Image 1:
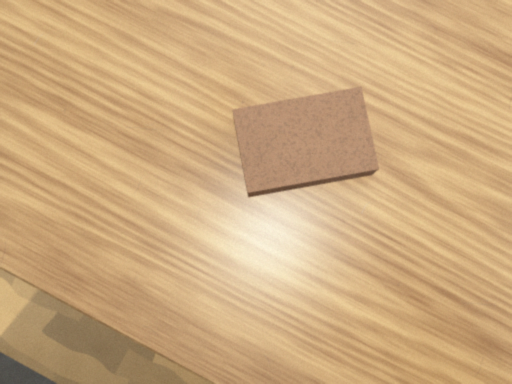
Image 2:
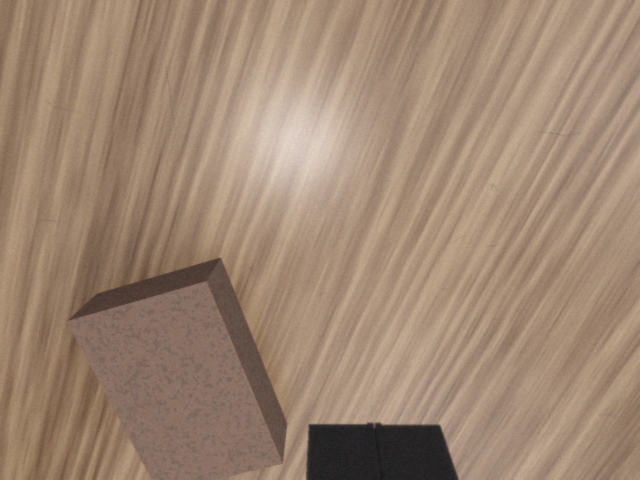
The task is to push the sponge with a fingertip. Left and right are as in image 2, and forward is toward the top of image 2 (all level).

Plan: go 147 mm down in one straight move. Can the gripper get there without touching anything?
No.
